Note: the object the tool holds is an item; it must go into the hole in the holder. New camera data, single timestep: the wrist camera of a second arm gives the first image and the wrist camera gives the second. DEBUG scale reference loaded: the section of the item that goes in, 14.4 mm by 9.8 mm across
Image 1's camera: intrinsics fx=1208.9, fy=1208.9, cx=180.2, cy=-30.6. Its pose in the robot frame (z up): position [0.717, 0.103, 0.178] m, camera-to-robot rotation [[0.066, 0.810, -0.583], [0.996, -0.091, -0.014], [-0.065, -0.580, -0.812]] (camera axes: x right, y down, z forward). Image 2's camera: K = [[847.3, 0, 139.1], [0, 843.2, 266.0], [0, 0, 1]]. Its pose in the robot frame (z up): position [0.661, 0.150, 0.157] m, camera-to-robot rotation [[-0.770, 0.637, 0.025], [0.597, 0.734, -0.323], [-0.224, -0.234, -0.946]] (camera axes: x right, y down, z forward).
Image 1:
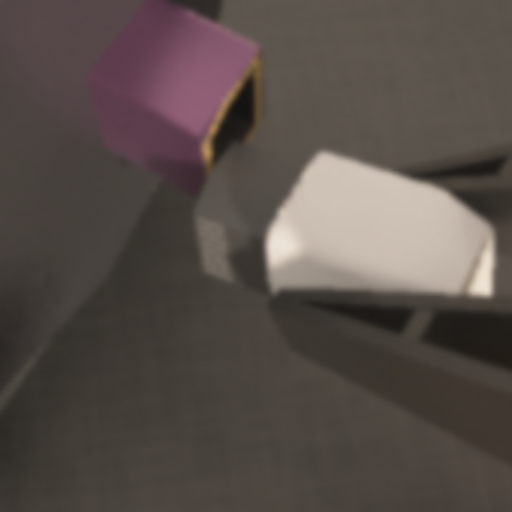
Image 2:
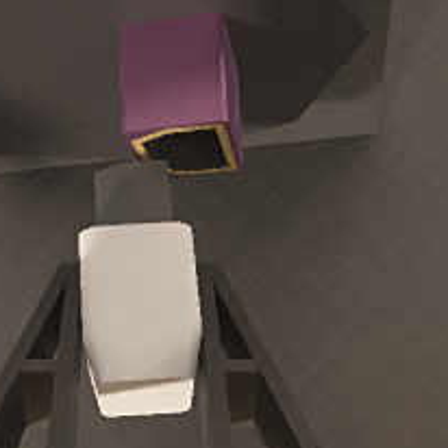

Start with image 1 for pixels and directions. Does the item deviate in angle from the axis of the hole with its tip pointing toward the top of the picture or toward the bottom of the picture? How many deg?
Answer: 9.0° down

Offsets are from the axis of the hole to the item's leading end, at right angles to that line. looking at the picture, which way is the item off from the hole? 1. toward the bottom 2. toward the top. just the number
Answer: 1

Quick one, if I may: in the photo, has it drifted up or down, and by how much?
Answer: Down, 9.5 mm

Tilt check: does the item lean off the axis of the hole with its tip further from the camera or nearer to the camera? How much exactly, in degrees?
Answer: 8.9° further

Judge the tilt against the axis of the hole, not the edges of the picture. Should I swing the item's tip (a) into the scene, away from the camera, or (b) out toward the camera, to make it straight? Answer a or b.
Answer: b

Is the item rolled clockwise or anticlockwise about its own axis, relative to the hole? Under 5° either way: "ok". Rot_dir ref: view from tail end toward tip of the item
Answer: Clockwise

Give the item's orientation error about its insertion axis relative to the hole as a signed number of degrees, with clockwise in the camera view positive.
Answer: 13.0°
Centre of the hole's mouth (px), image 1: (233, 128)
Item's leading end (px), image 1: (217, 212)
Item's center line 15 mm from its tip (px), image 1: (335, 254)
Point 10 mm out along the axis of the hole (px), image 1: (307, 167)
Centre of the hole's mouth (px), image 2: (185, 152)
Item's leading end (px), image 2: (131, 188)
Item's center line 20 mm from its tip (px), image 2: (140, 318)
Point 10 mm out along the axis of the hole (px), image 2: (188, 223)
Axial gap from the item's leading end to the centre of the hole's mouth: 2.9 mm
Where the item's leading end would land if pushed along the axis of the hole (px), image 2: (130, 169)
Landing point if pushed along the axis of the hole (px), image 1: (196, 200)
